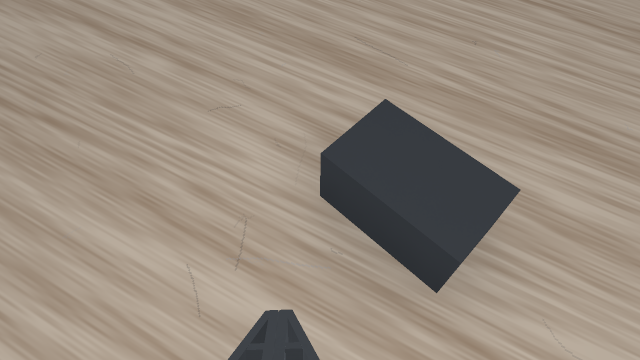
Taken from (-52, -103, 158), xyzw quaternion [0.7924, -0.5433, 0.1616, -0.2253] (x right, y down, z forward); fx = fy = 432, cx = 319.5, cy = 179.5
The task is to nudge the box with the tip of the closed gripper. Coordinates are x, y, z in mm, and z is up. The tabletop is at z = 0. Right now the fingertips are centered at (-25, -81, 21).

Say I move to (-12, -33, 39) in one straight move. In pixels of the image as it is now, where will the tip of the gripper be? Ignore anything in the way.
(149, 210)

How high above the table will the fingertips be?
39 mm

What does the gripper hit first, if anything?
Nothing

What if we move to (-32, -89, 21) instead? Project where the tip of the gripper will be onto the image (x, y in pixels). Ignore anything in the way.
(293, 356)

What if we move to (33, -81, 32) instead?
(342, 160)
